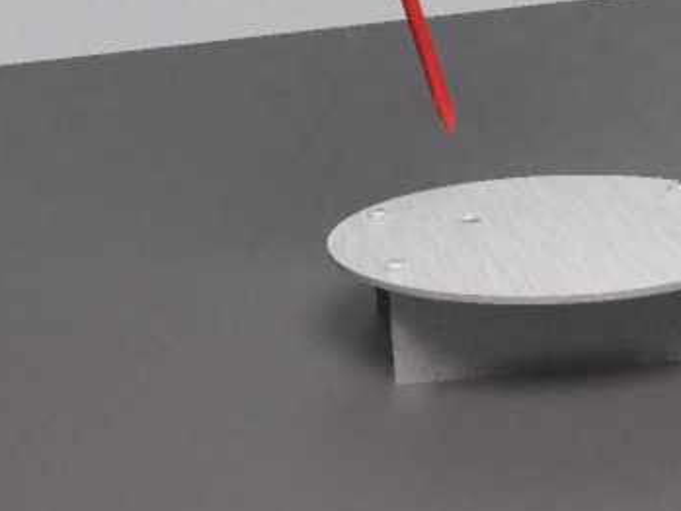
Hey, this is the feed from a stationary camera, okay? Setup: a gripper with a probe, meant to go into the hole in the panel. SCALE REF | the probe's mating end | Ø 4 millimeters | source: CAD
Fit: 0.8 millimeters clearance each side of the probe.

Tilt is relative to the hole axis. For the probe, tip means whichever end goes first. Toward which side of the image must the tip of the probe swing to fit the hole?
Left
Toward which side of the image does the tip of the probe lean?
Right
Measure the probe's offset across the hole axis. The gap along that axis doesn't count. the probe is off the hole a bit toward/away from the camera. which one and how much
away, 4 mm
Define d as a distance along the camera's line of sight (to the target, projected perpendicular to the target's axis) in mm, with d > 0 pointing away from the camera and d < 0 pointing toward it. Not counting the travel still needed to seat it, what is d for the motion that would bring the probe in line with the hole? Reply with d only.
-4
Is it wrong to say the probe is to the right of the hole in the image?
Yes
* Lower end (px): (453, 134)
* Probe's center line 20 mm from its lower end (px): (427, 56)
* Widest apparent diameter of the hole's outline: 23 px
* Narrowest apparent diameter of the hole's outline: 6 px
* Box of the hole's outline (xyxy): [458, 217, 481, 223]
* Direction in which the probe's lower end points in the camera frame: [0.34, 0.89, 0.31]
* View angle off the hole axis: 75°
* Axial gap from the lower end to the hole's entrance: 21 mm
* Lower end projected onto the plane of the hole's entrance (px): (457, 216)
